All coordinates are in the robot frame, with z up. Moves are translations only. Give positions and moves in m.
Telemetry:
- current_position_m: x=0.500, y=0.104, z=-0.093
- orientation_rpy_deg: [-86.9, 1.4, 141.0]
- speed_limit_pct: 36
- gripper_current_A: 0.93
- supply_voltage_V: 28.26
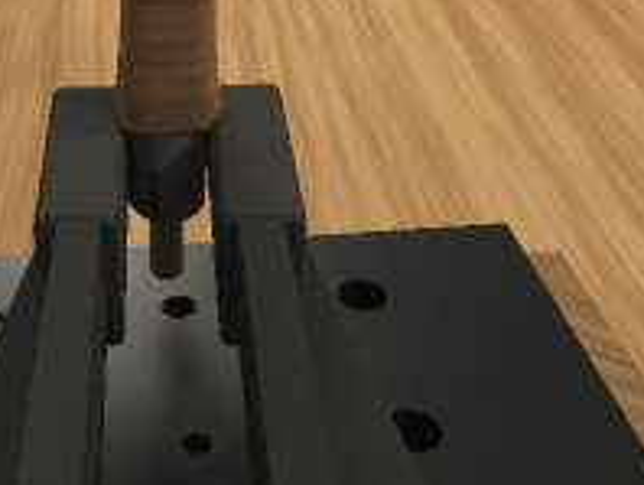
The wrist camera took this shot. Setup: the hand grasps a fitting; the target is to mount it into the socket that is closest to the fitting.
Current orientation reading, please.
[-86.9, 1.4, 141.0]
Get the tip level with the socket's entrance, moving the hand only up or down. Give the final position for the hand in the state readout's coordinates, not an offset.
x=0.500, y=0.104, z=-0.097
